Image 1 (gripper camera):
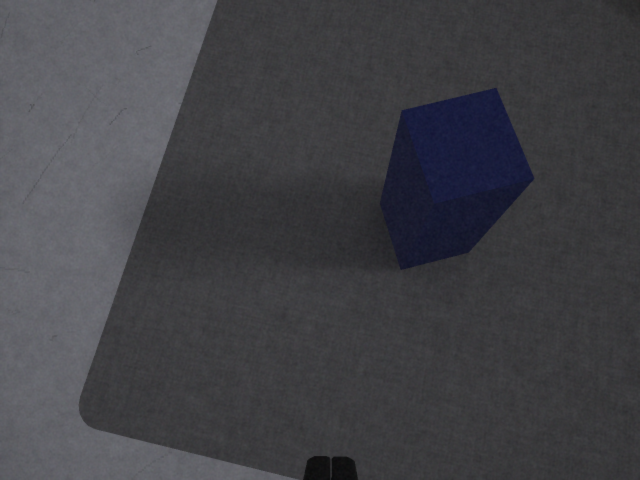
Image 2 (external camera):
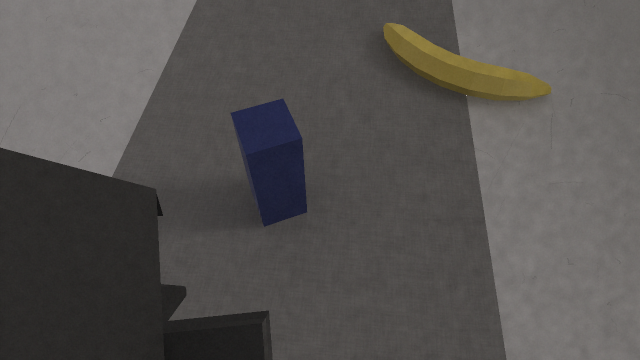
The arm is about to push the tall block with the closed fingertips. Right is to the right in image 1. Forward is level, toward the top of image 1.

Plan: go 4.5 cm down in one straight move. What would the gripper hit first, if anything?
Nothing
